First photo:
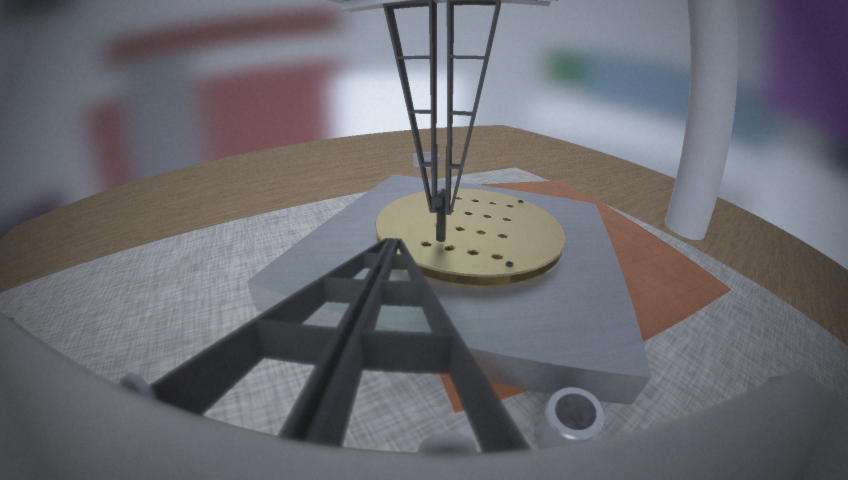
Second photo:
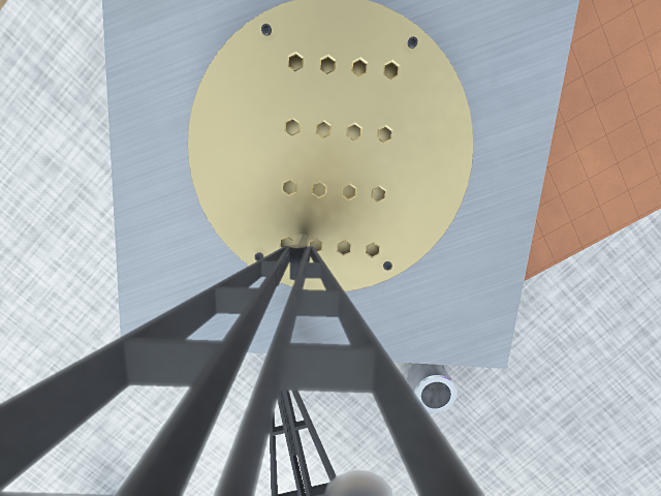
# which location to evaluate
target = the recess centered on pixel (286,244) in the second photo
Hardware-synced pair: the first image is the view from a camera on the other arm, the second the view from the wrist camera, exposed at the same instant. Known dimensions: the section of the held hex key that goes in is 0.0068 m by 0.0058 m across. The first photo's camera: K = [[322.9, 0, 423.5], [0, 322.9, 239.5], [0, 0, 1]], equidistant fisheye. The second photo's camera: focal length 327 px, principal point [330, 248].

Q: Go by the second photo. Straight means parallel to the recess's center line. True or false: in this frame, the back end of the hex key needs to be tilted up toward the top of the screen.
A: True
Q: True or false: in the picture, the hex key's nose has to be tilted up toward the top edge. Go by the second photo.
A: False
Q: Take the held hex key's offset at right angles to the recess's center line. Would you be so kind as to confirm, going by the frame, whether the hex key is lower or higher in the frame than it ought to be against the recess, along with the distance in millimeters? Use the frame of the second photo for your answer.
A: Higher, 3.1 mm
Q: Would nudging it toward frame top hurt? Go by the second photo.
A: Yes
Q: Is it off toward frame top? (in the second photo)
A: Yes
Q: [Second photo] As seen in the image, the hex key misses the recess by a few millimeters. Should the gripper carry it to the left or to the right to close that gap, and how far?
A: To the left, 9.2 mm
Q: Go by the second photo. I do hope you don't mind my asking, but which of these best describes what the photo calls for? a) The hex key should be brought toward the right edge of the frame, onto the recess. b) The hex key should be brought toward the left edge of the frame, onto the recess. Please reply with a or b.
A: b
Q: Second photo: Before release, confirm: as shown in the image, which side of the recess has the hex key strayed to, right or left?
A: Right
